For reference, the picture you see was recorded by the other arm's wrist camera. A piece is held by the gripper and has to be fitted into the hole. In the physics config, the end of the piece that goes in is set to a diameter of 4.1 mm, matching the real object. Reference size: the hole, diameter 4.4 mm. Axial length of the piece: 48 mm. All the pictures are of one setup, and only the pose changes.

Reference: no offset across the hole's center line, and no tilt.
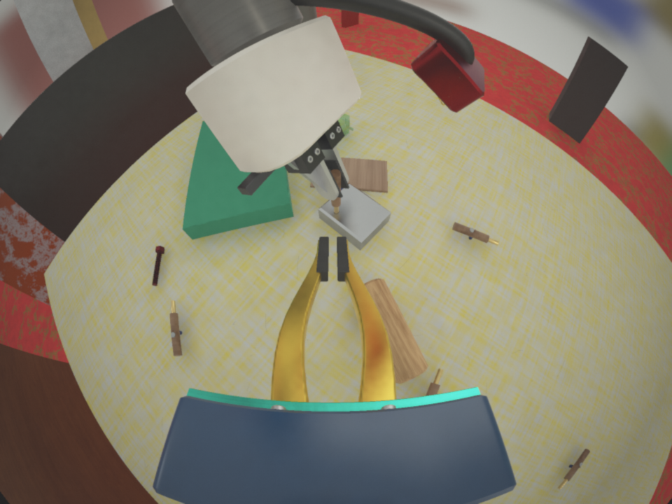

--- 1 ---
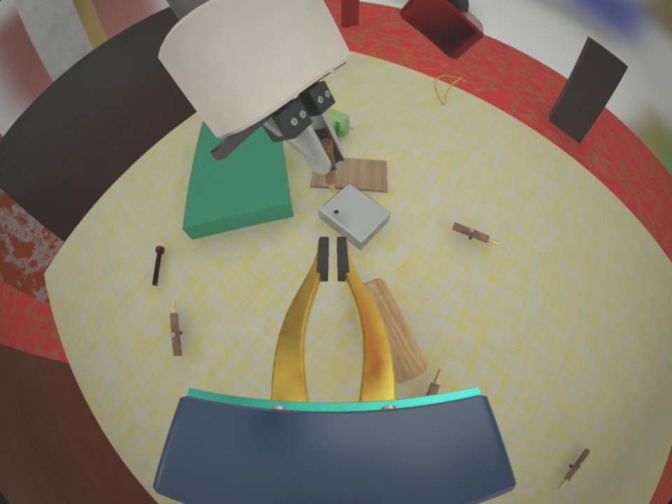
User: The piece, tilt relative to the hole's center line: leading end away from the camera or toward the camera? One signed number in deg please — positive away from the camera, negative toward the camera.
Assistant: -1.5
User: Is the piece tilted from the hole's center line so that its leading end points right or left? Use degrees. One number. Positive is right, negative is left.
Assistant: 2.9

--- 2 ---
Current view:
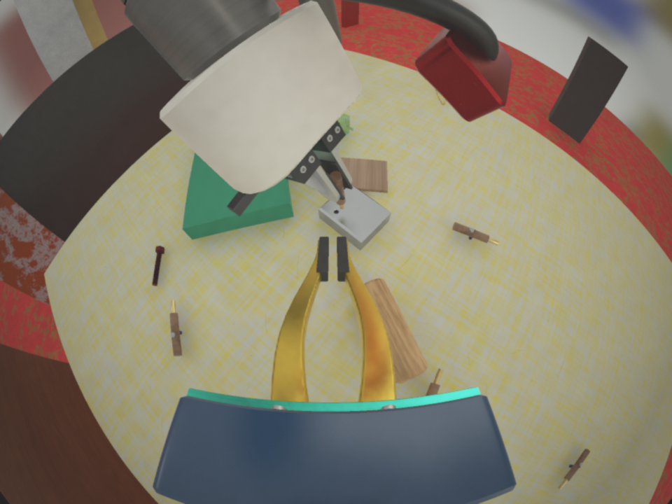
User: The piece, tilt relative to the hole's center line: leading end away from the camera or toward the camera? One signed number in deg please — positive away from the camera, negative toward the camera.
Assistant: 10.0
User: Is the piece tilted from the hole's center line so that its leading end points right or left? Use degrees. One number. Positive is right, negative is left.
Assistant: 5.5
